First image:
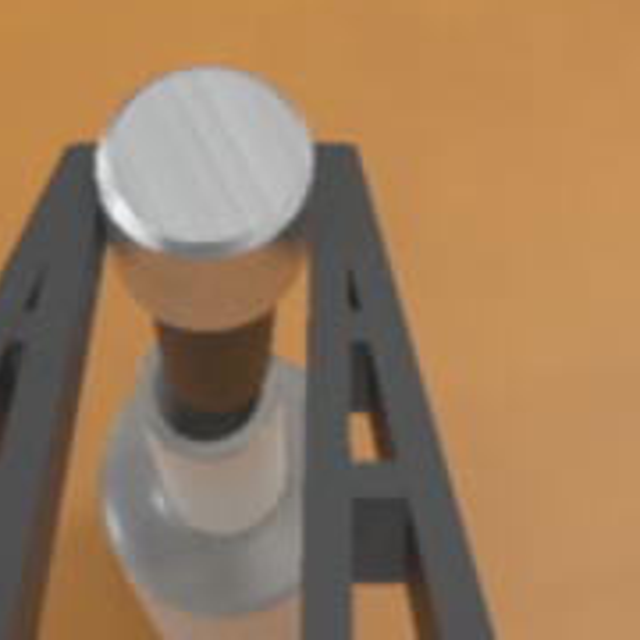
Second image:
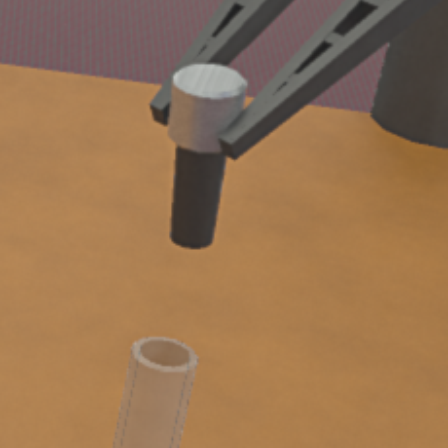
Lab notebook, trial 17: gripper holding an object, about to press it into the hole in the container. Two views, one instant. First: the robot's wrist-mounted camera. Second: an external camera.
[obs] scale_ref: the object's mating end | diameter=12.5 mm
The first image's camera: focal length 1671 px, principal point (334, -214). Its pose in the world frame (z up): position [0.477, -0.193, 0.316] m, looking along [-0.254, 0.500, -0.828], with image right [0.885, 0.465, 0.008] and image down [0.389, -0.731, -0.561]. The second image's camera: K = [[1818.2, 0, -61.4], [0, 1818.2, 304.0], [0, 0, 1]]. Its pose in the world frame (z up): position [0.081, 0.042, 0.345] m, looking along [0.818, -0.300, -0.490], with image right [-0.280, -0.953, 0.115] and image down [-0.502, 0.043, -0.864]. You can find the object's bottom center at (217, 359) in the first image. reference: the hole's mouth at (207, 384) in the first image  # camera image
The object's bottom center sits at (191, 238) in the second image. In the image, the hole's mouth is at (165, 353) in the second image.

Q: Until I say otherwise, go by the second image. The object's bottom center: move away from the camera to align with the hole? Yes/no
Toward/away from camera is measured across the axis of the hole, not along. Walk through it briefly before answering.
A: The second image: bottom at (191, 238), hole at (165, 353)
The first image: bottom at (217, 359), hole at (207, 384)
Let g be the gap along the axis, d the offset away from the second image's camera, and s the offset to the right in the second image
s ≈ 0.6 mm
In the second image it looks 29.7 mm out along the axis: 0.87 g + 0.5 d = 29.7
In the first image it looks 2.2 mm out along the axis: 0.26 g - 0.91 d - 0.33 s = 2.2
Solving: g = 30.6 mm, d = 6.1 mm
So: No

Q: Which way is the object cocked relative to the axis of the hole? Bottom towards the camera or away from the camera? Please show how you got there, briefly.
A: If it were straight, the object would be seen about 64° from end-on
It's seen about 60° from end-on
Its top leans 64 - 60 = 4° towards the camera, so its bottom points away from the camera
So: Away
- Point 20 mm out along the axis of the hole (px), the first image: (197, 336)
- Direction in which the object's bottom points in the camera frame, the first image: [-0.03, 0.64, 0.77]
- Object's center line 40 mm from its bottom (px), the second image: (208, 94)
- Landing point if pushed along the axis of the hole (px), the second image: (169, 342)
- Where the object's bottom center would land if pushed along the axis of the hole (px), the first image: (230, 432)

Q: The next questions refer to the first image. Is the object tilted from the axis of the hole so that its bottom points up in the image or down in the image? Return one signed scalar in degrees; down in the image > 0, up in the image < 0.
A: +6

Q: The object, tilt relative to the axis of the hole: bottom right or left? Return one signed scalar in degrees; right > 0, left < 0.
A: -1

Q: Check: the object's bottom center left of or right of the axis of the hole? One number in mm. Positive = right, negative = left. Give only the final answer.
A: +2.8

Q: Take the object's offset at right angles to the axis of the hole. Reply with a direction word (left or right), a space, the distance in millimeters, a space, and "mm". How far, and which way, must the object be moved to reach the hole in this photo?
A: left 2.8 mm
